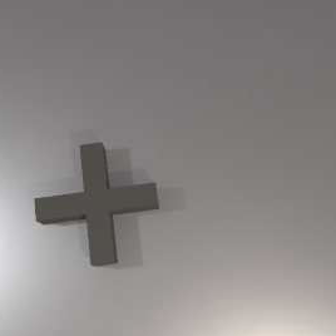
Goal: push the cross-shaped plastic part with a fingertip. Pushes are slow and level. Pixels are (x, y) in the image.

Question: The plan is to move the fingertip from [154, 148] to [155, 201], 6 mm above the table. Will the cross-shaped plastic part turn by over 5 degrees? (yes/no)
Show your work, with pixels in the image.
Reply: In the image, it goes mostly down.
The center of mass is at [98, 203].
The push's line passes right of the center of mass.
Pushing down, right of the center of mass, turns it clockwise.
Answer: yes
